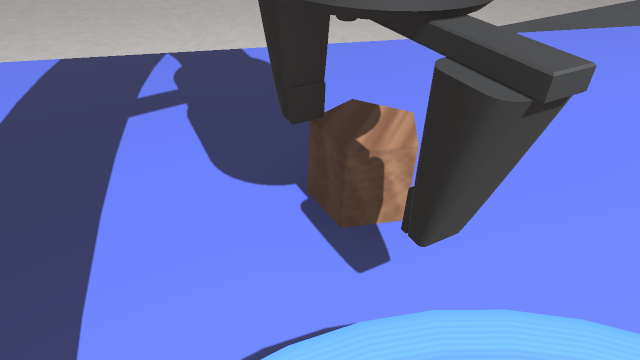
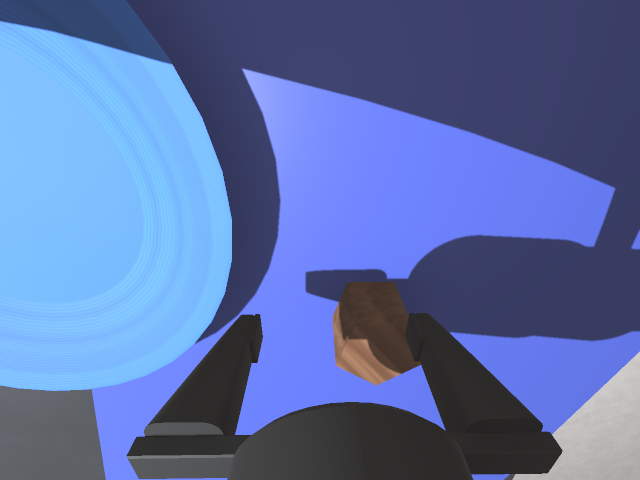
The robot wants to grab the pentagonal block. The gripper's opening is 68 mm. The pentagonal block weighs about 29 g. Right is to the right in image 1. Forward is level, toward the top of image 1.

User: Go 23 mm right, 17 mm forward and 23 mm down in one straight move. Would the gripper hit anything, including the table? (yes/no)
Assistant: yes
